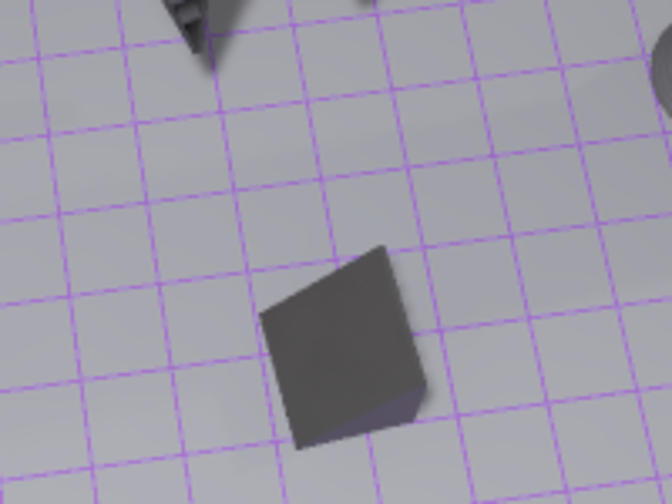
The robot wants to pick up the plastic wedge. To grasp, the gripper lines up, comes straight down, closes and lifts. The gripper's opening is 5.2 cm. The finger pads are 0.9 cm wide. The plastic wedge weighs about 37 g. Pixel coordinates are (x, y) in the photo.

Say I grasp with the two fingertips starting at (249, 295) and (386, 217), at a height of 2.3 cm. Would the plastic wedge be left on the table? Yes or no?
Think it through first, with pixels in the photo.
Way in: clear.
Between the pads: nothing. They close 0.2 cm to the side of it.
Answer: Yes
